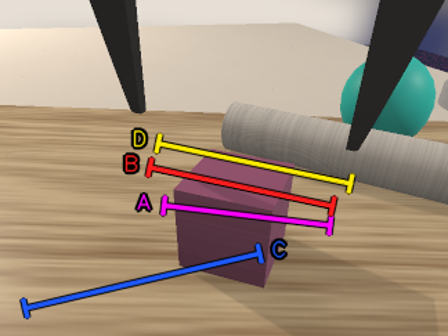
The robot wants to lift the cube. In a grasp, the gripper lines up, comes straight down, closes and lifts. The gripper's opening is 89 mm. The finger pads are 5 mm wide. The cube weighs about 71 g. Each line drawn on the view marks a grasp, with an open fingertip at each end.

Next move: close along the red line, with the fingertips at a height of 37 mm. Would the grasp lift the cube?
Yes.
